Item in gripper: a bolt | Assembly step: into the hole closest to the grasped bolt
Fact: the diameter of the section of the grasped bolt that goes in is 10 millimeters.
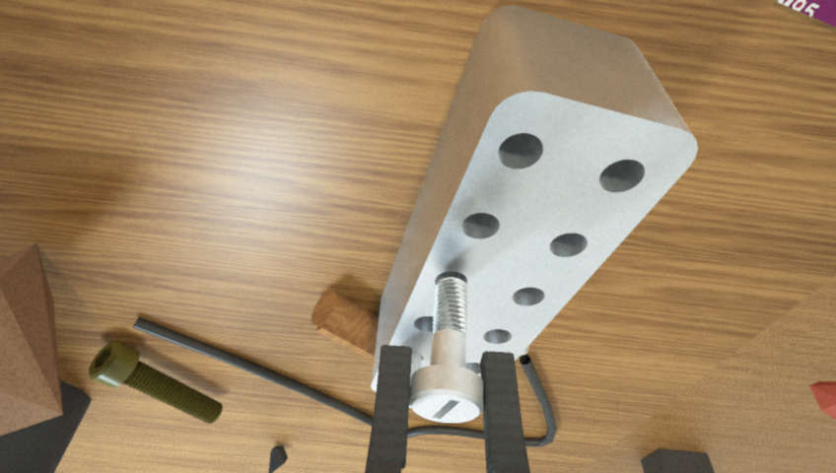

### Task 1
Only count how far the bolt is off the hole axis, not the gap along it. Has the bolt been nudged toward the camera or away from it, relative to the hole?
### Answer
Toward it
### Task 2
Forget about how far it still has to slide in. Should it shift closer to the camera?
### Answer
No
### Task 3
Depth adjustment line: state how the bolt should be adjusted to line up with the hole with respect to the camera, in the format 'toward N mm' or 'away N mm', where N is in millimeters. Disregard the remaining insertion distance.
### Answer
away 2.7 mm
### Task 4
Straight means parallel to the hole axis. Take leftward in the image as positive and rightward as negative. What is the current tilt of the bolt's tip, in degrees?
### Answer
-3°
